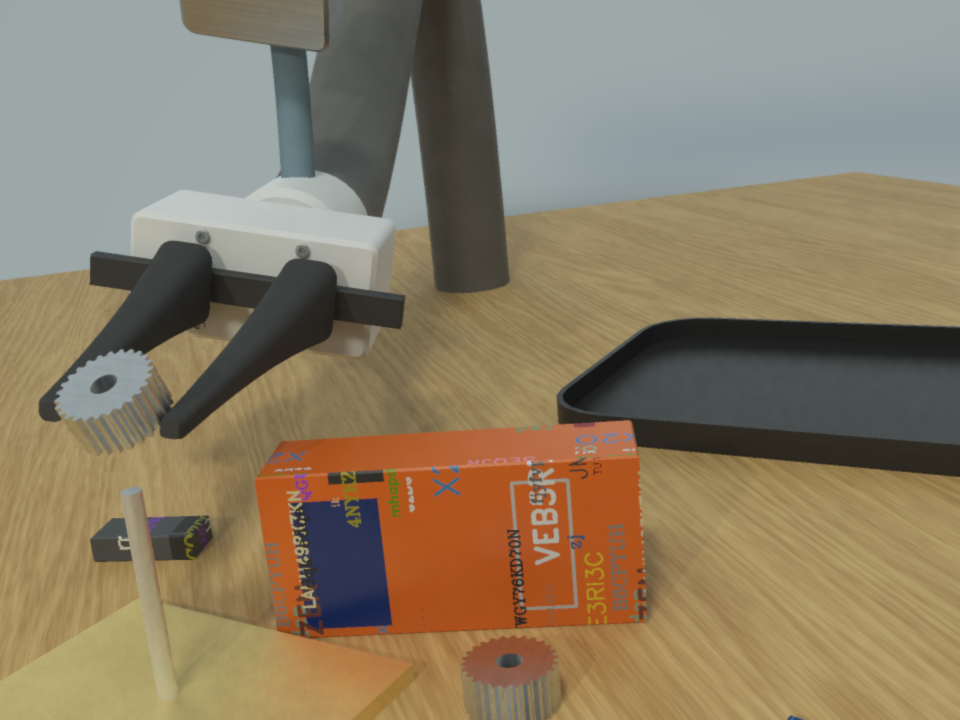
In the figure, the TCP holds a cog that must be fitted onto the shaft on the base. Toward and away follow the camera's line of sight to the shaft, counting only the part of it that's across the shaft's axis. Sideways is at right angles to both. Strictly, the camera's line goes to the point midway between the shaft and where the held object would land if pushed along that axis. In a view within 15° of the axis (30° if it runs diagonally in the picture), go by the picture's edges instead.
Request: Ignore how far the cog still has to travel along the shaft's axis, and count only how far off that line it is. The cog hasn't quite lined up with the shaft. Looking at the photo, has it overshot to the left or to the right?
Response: It has overshot to the right.
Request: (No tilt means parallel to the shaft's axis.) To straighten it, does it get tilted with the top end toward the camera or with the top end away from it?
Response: Top away
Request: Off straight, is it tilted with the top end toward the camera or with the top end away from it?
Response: Top toward
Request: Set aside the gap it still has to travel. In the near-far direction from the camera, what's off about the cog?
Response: It's too far from the camera.
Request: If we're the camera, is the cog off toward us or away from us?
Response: away from us
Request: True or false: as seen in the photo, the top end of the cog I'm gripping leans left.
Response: True
